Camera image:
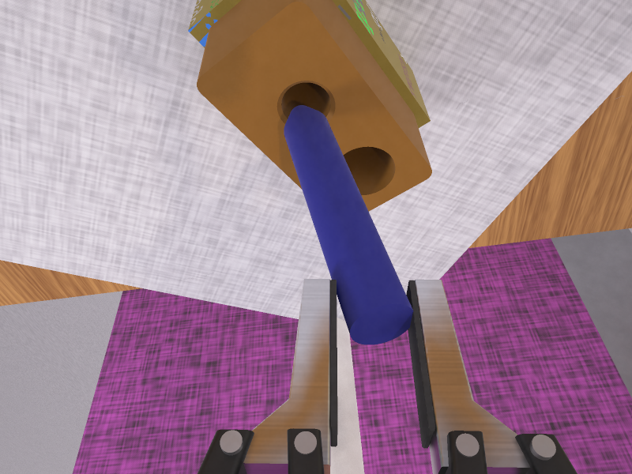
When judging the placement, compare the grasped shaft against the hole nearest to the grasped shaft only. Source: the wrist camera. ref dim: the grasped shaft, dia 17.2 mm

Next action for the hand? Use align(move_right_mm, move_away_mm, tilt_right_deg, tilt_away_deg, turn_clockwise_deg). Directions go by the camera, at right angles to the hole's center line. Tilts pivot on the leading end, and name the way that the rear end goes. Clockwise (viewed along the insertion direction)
align(2.3, -1.5, -11, 1, 0)

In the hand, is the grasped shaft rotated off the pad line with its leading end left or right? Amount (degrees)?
14° left
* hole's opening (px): [306, 107]
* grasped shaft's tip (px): [300, 114]
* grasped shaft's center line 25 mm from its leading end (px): [315, 151]
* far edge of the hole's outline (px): [307, 128]
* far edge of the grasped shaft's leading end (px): [301, 124]
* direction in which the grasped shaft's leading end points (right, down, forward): [-0.23, -0.70, 0.68]
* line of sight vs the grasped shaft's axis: 34°
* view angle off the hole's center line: 32°
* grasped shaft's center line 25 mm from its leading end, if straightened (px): [302, 153]
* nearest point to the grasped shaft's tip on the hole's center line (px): [306, 111]
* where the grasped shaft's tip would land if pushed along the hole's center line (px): [300, 111]
